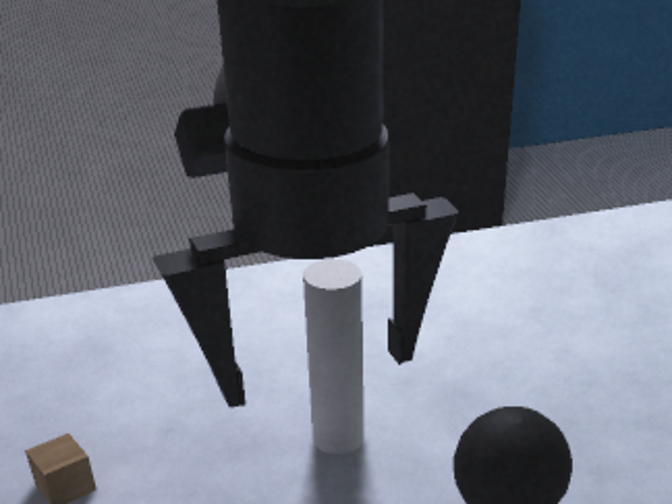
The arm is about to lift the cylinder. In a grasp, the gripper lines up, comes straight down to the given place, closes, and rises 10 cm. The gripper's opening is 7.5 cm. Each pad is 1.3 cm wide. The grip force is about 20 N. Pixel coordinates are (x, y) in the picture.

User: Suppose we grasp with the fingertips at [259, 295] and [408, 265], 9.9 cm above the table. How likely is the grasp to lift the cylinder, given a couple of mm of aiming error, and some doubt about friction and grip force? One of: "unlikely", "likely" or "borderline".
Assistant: borderline
